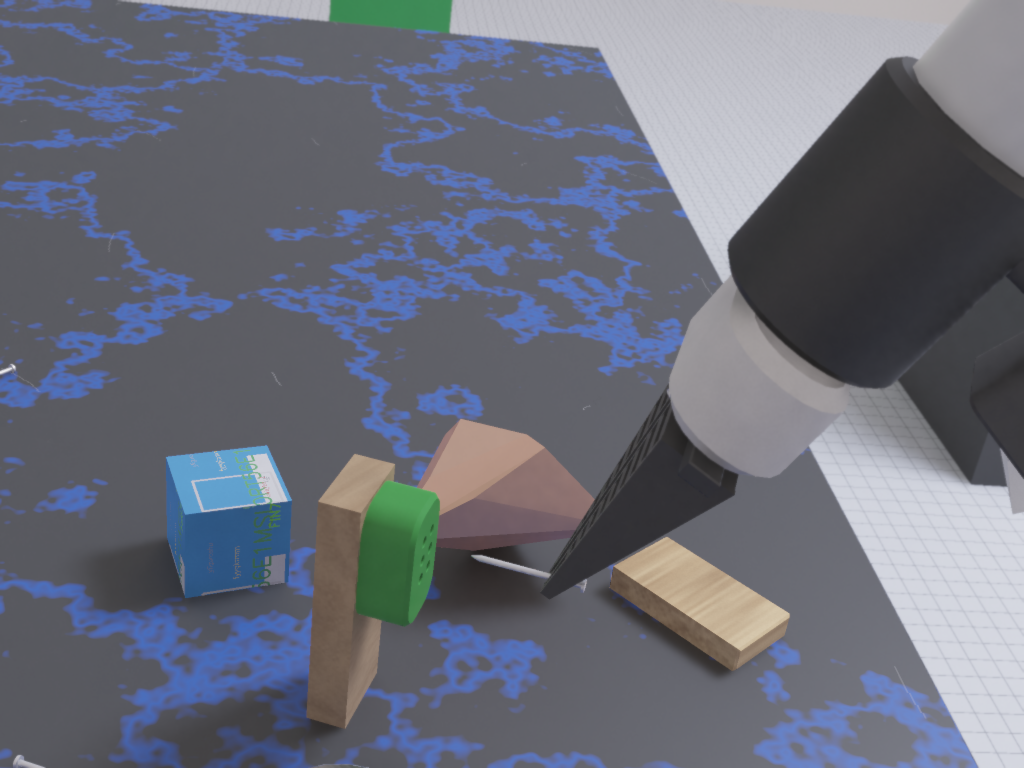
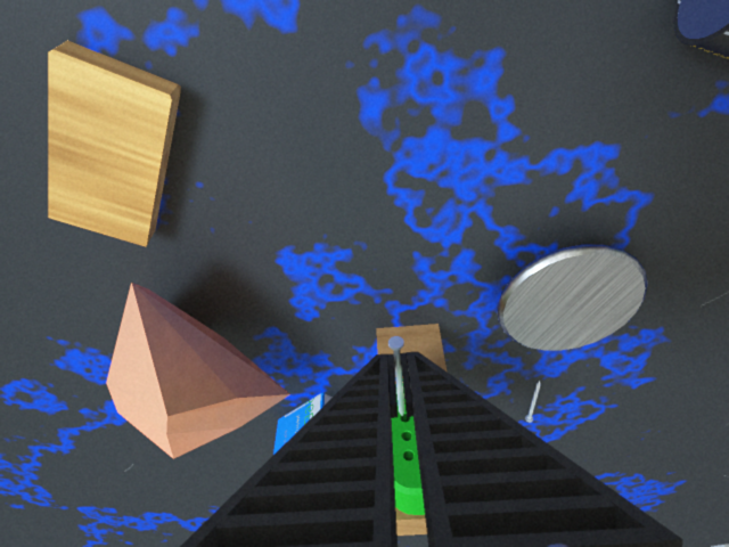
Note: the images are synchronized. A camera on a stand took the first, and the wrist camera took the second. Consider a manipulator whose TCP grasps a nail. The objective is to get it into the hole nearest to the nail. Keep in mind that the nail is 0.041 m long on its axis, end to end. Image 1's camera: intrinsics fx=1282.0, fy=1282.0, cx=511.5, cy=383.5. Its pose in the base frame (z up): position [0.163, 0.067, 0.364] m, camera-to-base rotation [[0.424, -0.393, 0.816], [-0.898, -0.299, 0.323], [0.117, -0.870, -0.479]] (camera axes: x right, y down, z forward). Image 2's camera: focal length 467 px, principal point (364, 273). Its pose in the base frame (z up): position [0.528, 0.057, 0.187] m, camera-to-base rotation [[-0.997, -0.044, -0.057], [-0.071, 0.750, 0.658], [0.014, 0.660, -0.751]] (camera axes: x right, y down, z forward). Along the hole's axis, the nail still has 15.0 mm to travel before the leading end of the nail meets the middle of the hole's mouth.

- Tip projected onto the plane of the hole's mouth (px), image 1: (431, 545)
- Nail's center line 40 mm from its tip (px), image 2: (396, 345)
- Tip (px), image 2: (402, 415)
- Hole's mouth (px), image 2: (406, 435)

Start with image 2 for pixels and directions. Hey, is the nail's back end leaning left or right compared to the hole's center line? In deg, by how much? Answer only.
0°
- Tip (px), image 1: (471, 556)
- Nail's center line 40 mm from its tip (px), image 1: (580, 585)
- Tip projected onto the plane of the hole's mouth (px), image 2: (403, 436)
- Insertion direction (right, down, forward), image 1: [-0.96, -0.23, 0.18]
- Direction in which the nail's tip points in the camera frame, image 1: [-0.96, -0.23, 0.18]

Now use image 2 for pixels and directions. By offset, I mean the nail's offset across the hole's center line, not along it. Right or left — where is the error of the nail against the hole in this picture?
Left

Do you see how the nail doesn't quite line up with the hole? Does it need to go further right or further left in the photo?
It needs to go further right.
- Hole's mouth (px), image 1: (429, 548)
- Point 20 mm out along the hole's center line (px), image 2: (404, 406)
